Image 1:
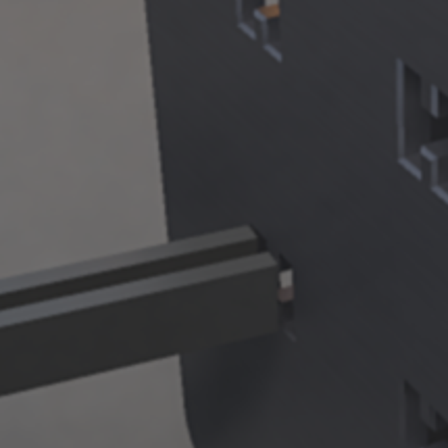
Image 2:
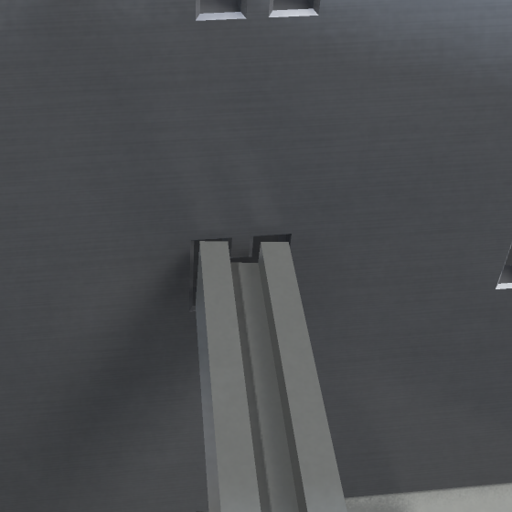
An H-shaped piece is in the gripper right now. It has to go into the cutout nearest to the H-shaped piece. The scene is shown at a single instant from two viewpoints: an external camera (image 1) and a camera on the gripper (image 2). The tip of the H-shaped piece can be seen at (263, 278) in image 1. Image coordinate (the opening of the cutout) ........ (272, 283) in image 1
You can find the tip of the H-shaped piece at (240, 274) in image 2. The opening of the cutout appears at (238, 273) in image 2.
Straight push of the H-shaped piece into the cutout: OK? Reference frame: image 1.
Not yet. Swing the H-shaped piece's back end 3.8 degrees toward the bottom of the picture and 2.9 degrees toward the viewer, pivoting on its tip. Shift the H-shaped piece 1 mm toward the bottom of the picture and 1 mm away from the viewer. Then guide it straight in.

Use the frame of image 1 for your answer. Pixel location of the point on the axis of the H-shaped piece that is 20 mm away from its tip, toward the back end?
(155, 302)

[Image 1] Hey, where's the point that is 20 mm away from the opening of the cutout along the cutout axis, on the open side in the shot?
(168, 314)

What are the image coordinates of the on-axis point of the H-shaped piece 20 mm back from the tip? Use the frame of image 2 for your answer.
(253, 372)

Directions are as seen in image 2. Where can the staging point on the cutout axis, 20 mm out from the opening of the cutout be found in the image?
(262, 371)

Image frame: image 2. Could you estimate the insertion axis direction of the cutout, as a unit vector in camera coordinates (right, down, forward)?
[-0.10, -0.60, 0.79]

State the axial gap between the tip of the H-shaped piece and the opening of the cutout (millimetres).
2

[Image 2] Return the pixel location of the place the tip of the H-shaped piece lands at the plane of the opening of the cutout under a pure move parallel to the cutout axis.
(238, 267)

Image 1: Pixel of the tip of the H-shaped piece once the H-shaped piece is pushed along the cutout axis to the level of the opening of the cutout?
(272, 275)
